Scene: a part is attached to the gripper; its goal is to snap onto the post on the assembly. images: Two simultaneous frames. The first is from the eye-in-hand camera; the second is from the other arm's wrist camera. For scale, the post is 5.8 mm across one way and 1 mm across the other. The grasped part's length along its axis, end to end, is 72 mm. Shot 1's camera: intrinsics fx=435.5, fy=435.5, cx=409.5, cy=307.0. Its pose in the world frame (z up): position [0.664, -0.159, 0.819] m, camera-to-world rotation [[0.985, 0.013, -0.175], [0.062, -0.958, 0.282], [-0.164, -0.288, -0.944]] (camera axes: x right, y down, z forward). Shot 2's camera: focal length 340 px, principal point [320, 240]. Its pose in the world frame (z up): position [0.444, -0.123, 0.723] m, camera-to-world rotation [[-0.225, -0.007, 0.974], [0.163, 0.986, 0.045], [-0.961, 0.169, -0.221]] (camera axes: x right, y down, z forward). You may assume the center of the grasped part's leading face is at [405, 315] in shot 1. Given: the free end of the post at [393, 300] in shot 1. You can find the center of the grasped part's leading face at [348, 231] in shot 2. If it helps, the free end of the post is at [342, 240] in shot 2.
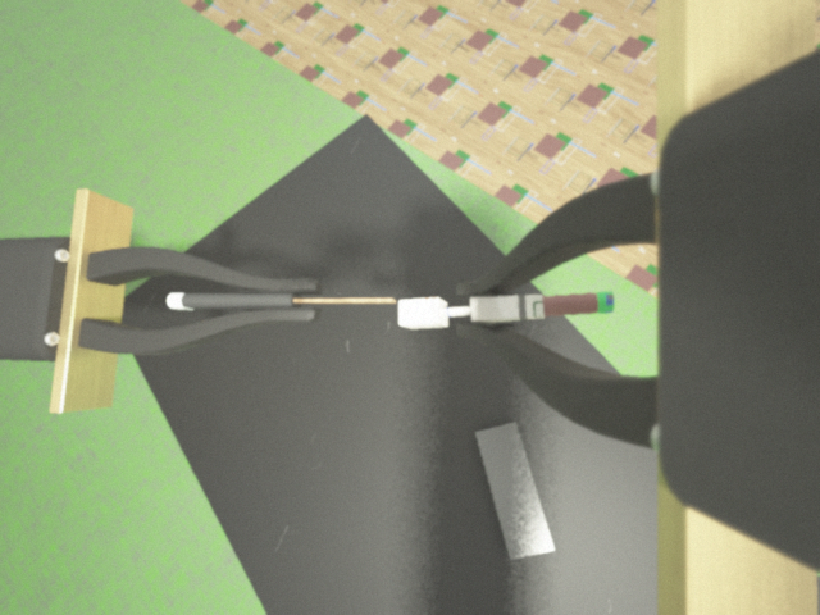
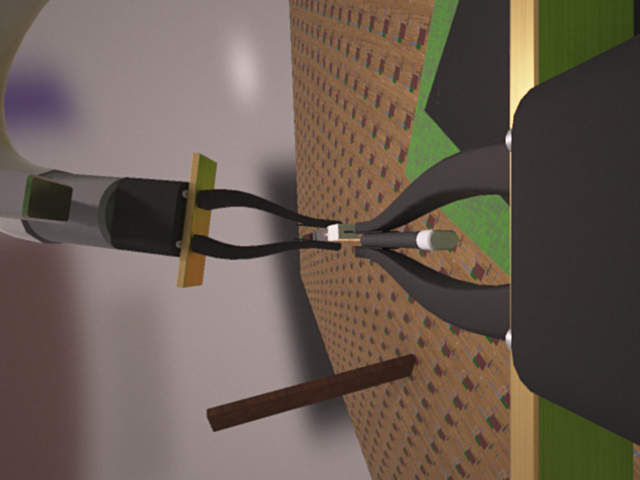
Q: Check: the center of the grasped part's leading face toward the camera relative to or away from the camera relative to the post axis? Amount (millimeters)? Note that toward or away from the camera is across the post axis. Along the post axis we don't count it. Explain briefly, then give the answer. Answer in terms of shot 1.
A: Shot 1: leading end at [405, 315], post at [393, 300]
Shot 2: leading end at [348, 231], post at [342, 240]
Let g be the gap along the axis, d the offset away from shot 1's camera, and s the offset downward in shot 1
s ≈ 5.3 mm
In shot 1 it looks 4.3 mm out along the axis: 0.97 g + 0.25 d = 4.3
In shot 2 it looks -3.9 mm out along the axis: 0.33 g - 0.94 d - 0.11 s = -3.9
Solving: g = 3.2 mm, d = 4.7 mm
Final answer: Away, 4.7 mm
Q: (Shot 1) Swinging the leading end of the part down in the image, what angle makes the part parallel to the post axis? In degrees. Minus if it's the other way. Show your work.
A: Leading end at [405, 315]
50 mm back along its center line: [542, 306]
If it were straight, that would be at [542, 315]
The difference has a component of 9.2 px up in the image
At about 2.86 px/mm, that's 9.2 / 2.86 = 3.2 mm
Its tail end leans asin(3.2 / 50) = 4° that way, so its leading end points down in the image
Final answer: -4
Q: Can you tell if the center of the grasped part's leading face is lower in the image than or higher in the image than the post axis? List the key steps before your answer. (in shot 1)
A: Leading end at [405, 315], post at [393, 300]
Gap along the axis ≈ 3.3 mm
Pushed straight on, it lands at [396, 315]
Its miss has a component of 14.1 px down in the image
Scale that way ≈ 2.66 px/mm
Offset = 14.1 / 2.66 = 5.3 mm
Final answer: Lower
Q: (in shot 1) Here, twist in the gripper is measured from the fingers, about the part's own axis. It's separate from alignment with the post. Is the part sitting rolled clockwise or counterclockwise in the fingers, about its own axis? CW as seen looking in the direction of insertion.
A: Clockwise
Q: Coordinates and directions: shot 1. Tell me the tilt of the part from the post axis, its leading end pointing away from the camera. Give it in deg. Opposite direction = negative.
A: 6
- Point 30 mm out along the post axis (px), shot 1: [475, 300]
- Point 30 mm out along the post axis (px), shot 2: [326, 240]
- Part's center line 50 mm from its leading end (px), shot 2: [317, 237]
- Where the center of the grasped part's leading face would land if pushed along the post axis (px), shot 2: [350, 231]
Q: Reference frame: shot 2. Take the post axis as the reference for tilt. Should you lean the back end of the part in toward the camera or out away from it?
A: away
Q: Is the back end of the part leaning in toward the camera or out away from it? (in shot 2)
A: toward
